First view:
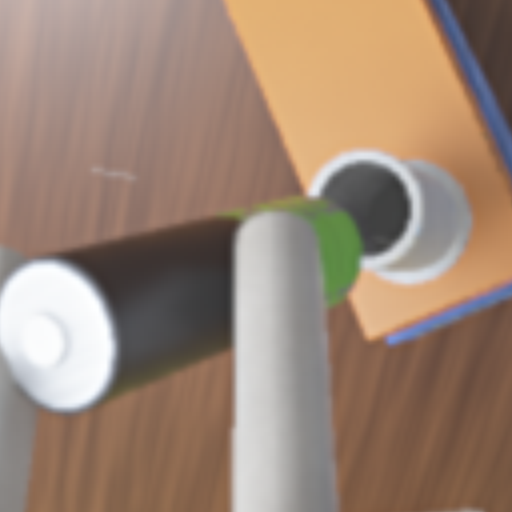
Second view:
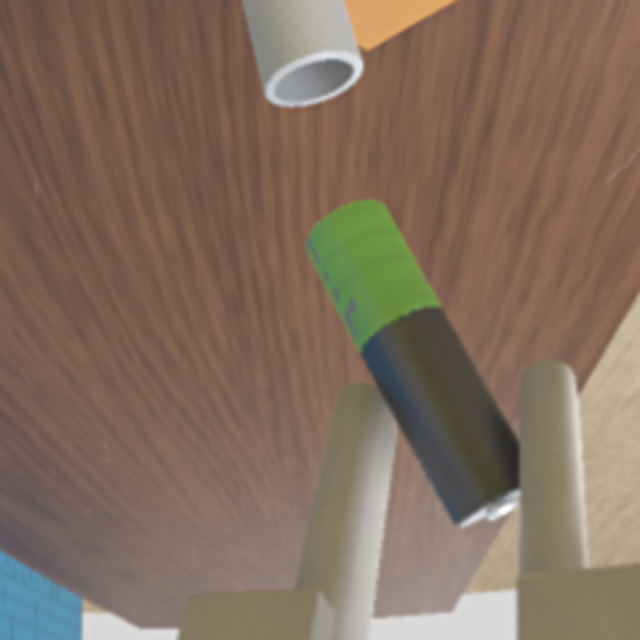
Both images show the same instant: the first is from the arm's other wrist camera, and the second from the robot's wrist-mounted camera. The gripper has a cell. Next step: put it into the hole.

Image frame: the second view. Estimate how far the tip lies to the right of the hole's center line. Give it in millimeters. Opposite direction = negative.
-2

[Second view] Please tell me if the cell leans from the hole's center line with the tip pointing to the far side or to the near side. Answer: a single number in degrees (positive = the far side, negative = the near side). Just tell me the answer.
12

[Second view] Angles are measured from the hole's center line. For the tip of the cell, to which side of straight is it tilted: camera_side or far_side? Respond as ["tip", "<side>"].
["tip", "far_side"]

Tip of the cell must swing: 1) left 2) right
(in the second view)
2

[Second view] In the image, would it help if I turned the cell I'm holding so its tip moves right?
Yes

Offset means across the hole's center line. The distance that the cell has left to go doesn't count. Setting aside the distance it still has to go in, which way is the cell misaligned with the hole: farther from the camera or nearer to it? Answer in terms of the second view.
Nearer

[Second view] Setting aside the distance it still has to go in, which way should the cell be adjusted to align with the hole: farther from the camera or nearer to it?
Farther
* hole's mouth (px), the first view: (363, 209)
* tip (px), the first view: (311, 252)
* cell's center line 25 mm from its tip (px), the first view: (203, 287)
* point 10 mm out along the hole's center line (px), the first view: (346, 204)
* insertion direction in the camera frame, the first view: [0.26, -0.01, 0.96]
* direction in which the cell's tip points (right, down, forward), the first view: [0.44, -0.19, 0.88]
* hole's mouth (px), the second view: (314, 81)
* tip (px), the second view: (345, 227)
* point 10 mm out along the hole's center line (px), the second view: (328, 129)
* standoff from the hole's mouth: 30 mm
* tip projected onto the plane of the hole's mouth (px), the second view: (299, 66)
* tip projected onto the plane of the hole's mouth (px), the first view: (368, 257)
